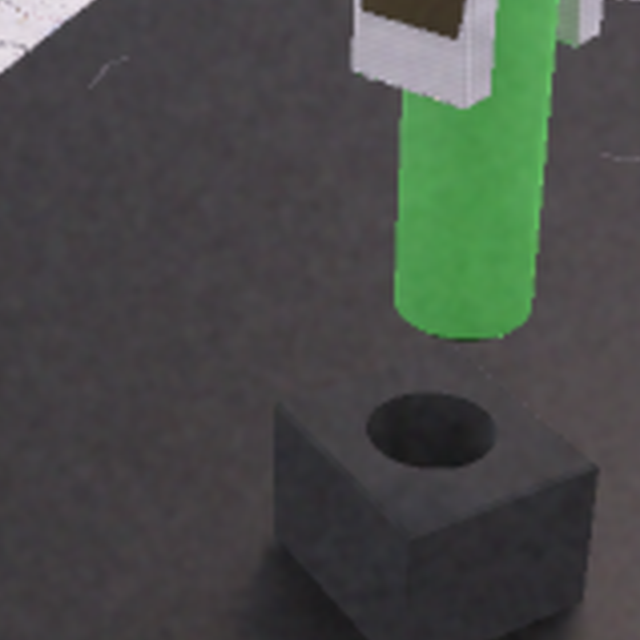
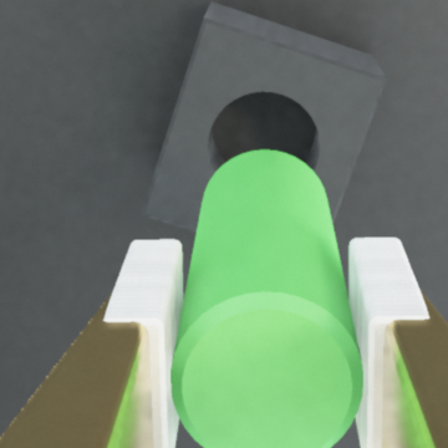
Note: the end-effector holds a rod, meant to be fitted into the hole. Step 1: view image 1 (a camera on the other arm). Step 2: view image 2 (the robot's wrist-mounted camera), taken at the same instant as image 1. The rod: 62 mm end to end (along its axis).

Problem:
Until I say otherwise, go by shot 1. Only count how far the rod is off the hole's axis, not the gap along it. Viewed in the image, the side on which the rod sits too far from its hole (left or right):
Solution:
Right

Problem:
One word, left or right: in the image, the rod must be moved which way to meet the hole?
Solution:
left

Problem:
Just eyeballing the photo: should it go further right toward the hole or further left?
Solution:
It should go further left.

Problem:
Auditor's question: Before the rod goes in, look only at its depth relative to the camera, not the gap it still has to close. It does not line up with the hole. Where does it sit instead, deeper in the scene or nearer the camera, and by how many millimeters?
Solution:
Nearer the camera, 2.4 mm

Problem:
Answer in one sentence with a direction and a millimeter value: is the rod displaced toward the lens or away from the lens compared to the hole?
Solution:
It is displaced 2.4 mm toward the lens.

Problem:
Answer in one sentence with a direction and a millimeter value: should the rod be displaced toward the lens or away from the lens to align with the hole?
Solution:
It should be displaced 2.4 mm away from the lens.
